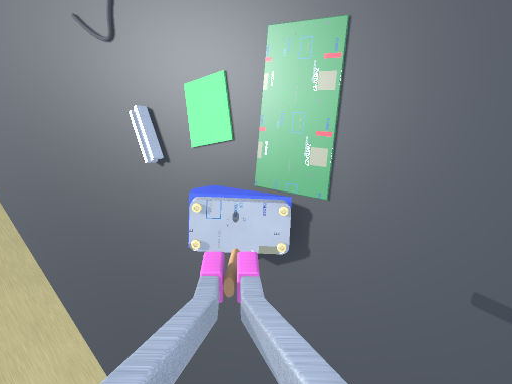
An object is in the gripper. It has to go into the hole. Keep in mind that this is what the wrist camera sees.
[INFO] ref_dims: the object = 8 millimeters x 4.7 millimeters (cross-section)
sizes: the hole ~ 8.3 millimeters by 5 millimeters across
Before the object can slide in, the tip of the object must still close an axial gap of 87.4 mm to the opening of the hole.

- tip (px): [235, 255]
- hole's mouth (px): [235, 216]
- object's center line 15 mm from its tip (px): [232, 270]
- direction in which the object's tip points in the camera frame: [0.10, -0.15, 0.98]
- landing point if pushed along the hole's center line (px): [235, 211]

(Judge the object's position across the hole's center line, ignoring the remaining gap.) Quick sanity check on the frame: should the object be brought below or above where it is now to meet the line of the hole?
Below

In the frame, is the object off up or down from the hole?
up

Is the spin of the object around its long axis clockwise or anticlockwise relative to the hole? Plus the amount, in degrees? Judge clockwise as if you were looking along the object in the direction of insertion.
2° anticlockwise

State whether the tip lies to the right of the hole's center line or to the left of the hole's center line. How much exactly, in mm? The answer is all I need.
0.0 mm

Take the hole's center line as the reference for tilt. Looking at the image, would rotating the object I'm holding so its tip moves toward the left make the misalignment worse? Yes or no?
No

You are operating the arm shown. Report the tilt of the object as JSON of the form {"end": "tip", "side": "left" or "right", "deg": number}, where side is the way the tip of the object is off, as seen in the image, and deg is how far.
{"end": "tip", "side": "right", "deg": 5}

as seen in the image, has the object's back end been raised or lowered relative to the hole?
it's been lowered.
